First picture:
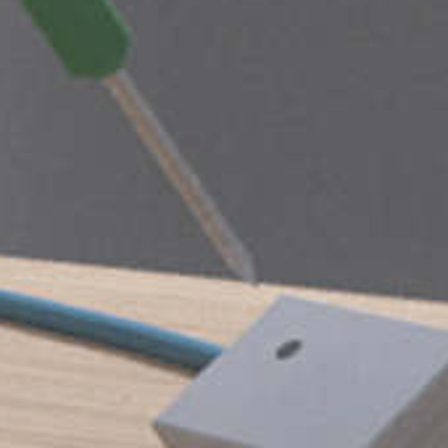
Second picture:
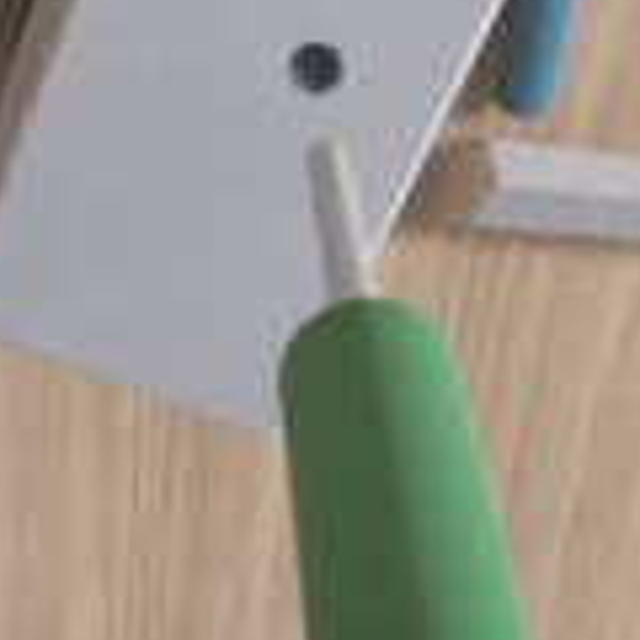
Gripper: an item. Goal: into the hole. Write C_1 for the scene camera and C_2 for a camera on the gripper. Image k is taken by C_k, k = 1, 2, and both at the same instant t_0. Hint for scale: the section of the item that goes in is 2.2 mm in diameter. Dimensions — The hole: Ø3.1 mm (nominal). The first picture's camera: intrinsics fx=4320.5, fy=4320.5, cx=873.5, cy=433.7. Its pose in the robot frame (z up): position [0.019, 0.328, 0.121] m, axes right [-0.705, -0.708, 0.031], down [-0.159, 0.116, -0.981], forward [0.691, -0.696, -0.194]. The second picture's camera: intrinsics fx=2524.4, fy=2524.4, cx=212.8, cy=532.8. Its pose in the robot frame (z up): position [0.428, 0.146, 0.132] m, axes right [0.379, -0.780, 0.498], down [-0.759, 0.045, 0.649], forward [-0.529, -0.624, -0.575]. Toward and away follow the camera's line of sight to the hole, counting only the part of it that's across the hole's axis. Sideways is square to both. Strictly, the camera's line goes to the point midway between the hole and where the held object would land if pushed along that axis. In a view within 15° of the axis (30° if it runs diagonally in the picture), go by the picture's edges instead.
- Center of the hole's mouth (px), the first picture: (288, 349)
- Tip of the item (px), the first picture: (257, 287)
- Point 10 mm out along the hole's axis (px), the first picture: (244, 277)
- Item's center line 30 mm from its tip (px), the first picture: (101, 56)
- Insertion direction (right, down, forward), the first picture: [0.38, 0.73, 0.56]
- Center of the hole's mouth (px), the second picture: (315, 68)
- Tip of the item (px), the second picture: (322, 140)
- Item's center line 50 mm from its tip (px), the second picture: (411, 616)
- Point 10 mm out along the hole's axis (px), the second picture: (313, 149)
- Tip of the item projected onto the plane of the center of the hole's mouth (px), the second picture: (323, 75)
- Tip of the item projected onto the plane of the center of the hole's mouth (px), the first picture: (293, 346)
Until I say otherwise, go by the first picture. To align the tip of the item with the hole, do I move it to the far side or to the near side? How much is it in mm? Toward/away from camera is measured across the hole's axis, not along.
0 mm
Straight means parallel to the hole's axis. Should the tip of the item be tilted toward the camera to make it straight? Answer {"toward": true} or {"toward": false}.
{"toward": false}
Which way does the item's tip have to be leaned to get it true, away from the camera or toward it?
Away
